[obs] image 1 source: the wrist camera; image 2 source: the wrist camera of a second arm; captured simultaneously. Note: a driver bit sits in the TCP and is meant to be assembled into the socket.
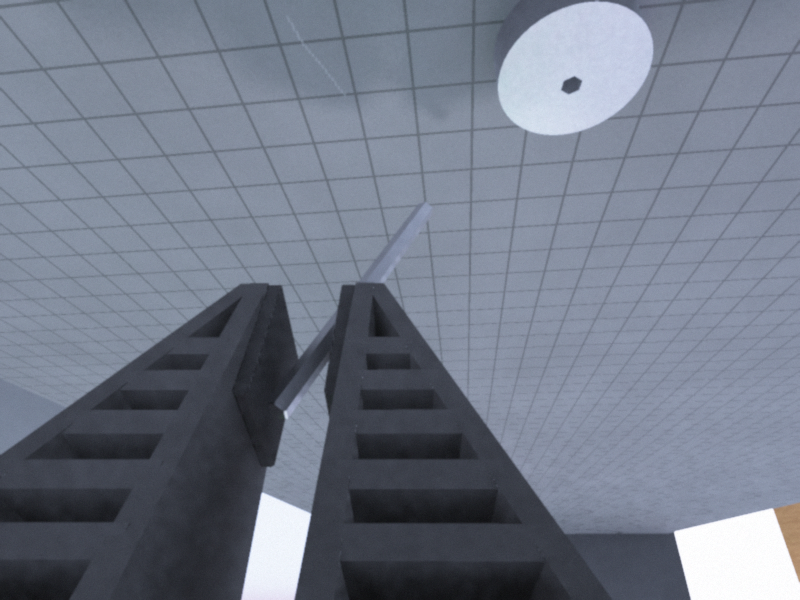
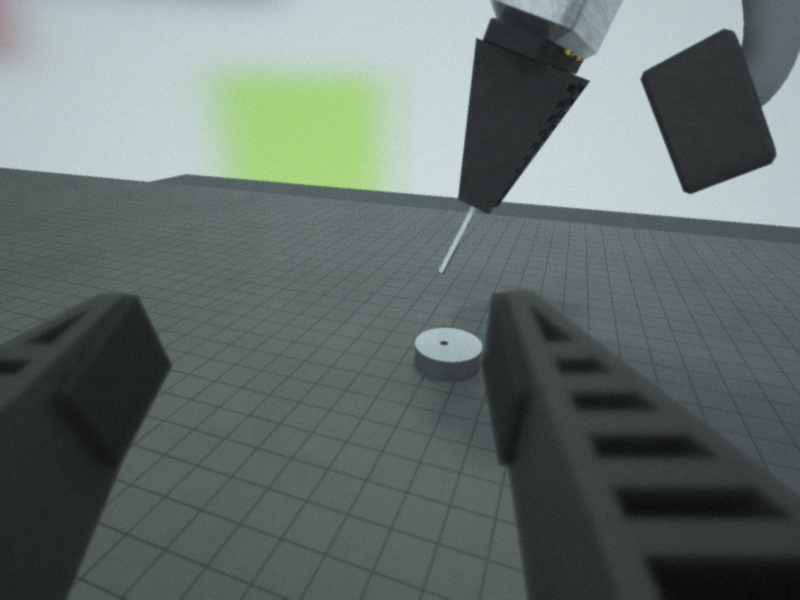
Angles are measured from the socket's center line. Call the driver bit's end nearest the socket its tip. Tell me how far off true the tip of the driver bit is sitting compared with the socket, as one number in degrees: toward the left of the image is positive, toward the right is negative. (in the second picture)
24°
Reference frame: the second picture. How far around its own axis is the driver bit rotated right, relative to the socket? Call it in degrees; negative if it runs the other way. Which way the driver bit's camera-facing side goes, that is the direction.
0
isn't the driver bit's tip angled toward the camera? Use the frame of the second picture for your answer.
yes
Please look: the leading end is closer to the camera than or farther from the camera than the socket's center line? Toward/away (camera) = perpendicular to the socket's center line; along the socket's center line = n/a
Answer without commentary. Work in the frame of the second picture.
Farther
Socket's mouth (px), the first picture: x=571, y=85
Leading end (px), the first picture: x=425, y=208
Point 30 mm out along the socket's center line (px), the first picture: x=606, y=214
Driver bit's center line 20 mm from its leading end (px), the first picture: x=379, y=270
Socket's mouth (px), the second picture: x=444, y=343
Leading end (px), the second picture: x=441, y=272
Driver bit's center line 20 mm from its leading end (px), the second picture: x=462, y=231
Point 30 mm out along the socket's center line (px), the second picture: x=448, y=271
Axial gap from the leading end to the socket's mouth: 18 mm
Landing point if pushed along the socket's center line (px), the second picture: x=438, y=310
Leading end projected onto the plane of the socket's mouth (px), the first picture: x=423, y=139
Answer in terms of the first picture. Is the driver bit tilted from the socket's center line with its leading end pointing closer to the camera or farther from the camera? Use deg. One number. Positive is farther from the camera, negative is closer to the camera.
24
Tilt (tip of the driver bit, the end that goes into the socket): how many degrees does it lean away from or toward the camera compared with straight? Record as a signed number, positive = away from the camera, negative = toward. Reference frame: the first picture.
24°
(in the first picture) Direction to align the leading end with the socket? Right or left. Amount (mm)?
29 mm right
